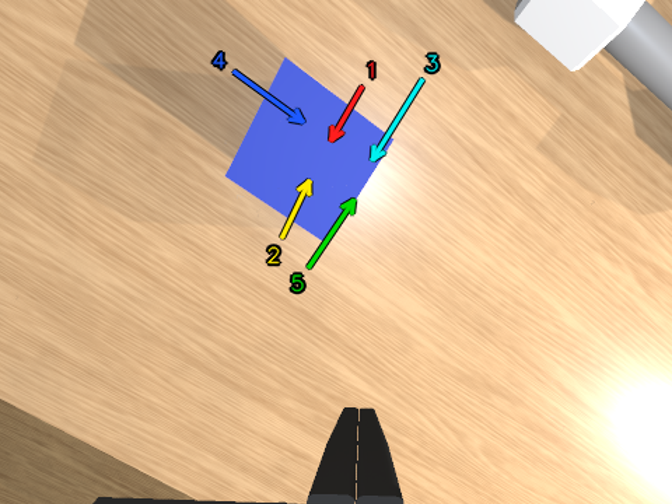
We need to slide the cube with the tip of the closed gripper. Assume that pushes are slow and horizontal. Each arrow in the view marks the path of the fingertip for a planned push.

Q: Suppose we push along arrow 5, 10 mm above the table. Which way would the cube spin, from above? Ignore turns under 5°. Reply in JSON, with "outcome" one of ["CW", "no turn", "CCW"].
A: {"outcome": "CCW"}
